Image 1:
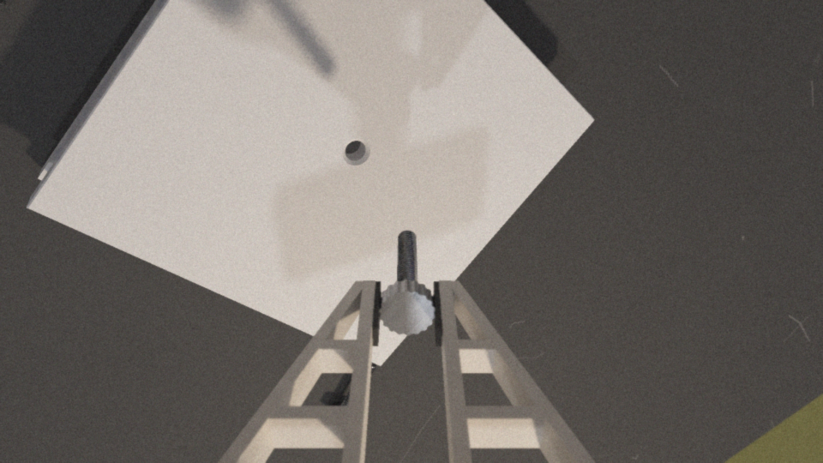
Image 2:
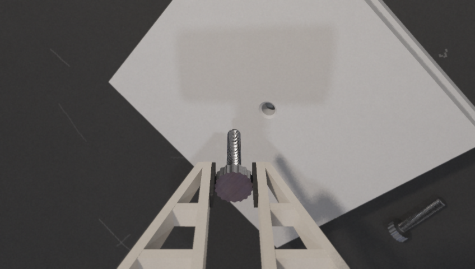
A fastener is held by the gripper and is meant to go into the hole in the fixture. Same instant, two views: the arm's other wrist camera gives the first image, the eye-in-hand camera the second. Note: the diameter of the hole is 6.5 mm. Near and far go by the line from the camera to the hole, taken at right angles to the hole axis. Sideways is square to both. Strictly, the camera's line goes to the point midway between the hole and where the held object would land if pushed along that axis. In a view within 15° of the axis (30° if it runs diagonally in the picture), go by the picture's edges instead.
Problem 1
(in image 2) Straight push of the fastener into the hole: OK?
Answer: Not yet. Tilt the fastener's rear end 17.8° to the left and 9.8° away from the viewer, pivoting on its tip. Shift the fastener 6.1 mm to the right and 6.9 mm away from the viewer. Then guide it straight in.
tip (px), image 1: (407, 237)
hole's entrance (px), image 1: (356, 152)
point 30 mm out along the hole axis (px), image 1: (388, 194)
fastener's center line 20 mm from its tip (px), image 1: (407, 282)
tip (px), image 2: (233, 134)
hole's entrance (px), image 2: (267, 110)
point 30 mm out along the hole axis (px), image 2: (246, 143)
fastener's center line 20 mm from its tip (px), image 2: (233, 165)
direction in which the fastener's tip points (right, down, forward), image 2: [0.00, -0.51, 0.86]
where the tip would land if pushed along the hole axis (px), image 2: (263, 91)
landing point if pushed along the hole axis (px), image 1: (364, 177)
